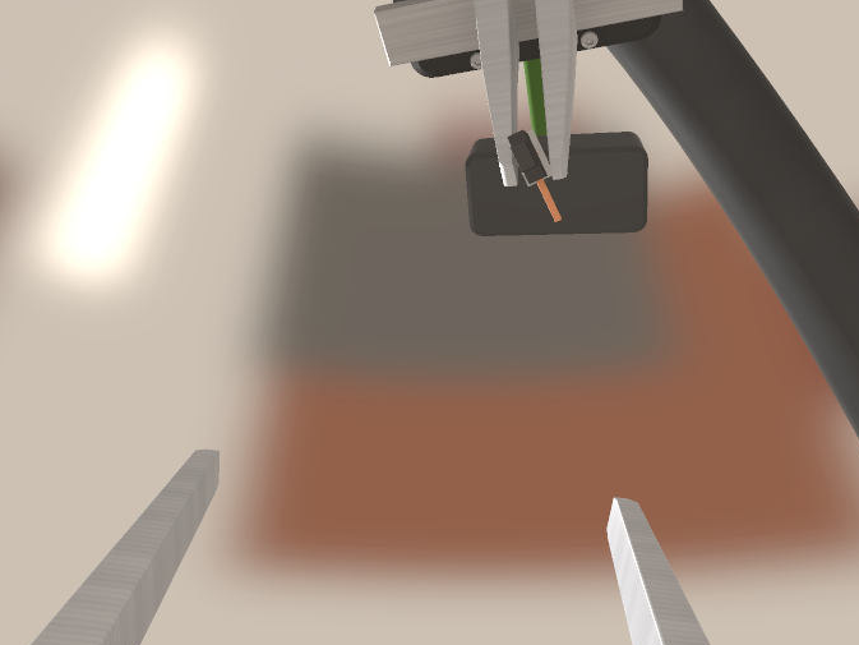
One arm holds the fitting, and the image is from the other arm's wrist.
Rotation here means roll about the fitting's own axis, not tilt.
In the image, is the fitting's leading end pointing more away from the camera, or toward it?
Toward
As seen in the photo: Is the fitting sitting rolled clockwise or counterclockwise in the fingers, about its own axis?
Counterclockwise
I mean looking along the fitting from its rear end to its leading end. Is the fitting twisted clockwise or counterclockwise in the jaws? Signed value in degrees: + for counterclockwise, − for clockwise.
-17
